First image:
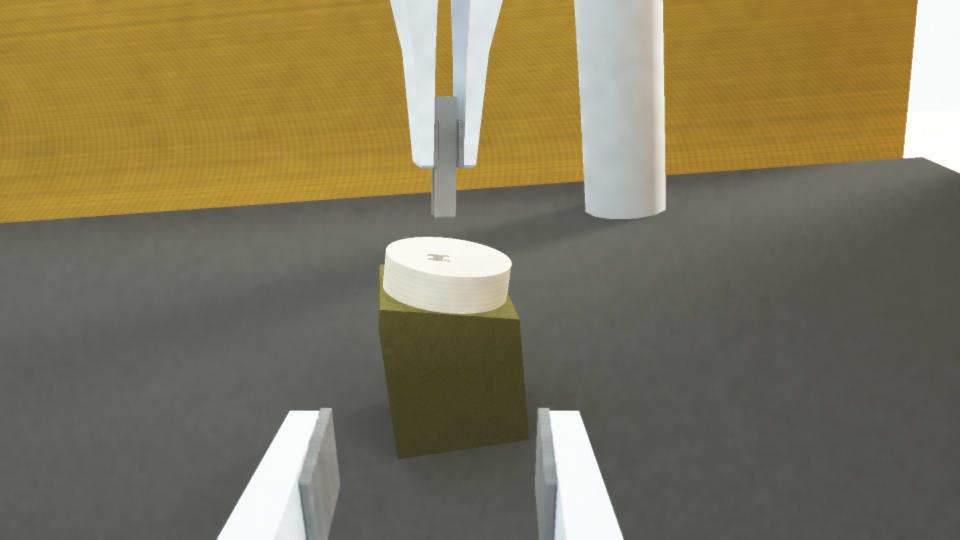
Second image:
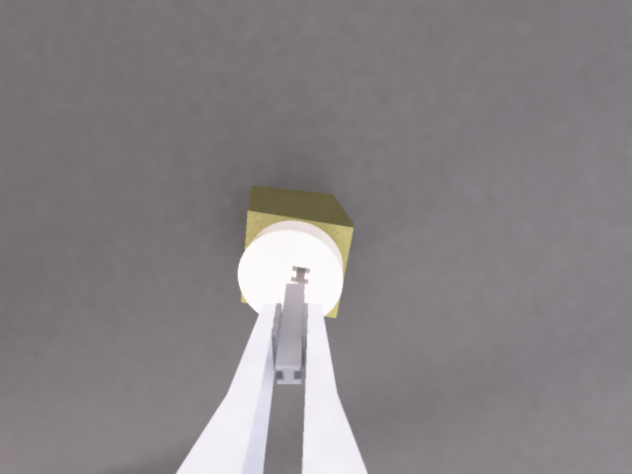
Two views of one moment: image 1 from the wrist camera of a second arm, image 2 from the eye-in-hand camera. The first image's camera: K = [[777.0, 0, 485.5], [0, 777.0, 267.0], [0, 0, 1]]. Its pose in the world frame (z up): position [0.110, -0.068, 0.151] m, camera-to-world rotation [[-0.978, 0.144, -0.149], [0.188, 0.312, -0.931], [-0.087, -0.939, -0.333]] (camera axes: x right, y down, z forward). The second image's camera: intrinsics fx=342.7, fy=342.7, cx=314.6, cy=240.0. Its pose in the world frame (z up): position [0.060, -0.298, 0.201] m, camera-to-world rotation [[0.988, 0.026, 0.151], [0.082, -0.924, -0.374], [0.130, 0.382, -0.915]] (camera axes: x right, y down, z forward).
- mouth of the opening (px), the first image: [438, 257]
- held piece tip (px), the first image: [443, 216]
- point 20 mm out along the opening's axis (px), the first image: [443, 212]
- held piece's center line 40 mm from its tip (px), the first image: [443, 118]
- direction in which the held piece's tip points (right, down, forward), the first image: [-0.02, 0.97, 0.23]
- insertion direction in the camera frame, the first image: [-0.13, 0.94, 0.30]
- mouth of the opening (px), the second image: [300, 275]
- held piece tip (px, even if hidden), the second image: [295, 290]
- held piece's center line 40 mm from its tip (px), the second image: [290, 356]
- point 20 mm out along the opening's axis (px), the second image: [294, 295]
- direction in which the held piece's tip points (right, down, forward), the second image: [0.00, -0.45, 0.89]
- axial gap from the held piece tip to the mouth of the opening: 18.7 mm
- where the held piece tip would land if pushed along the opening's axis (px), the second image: [300, 272]
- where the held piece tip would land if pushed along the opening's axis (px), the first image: [438, 258]

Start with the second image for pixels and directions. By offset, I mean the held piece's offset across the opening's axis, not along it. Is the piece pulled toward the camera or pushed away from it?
pulled

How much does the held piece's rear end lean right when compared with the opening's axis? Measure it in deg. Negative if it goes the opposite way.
6

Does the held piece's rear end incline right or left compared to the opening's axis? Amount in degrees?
right, 6 degrees

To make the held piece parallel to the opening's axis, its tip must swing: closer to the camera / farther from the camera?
farther

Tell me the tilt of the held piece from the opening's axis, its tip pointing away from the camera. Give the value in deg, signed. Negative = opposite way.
-5

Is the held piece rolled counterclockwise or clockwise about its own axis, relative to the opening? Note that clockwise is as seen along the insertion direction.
counterclockwise

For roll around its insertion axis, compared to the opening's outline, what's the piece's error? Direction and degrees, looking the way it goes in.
Counterclockwise 8°

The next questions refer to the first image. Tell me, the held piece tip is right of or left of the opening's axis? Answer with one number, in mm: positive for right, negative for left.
0.1
